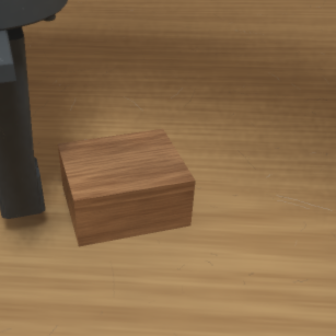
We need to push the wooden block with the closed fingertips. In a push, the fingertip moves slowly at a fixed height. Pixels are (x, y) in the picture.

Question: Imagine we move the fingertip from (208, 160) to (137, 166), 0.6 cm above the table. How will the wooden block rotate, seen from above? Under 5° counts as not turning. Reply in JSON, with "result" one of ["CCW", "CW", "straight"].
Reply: {"result": "CCW"}
